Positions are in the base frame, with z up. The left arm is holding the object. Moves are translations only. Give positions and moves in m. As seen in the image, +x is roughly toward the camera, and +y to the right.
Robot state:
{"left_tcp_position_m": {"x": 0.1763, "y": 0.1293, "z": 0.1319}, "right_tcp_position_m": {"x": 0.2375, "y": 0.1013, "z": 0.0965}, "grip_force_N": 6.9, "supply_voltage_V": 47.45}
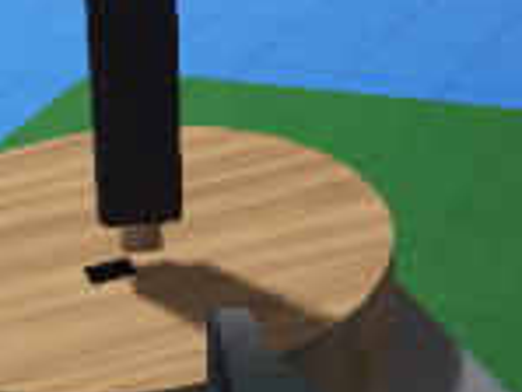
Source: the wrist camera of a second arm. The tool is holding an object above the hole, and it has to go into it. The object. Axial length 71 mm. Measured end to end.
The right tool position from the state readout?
{"x": 0.2375, "y": 0.1013, "z": 0.0965}
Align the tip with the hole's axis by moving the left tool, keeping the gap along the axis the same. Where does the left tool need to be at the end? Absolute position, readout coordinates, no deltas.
{"x": 0.1773, "y": 0.1244, "z": 0.1319}
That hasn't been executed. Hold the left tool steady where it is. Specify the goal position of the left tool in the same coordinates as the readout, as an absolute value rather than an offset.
{"x": 0.1763, "y": 0.1293, "z": 0.1319}
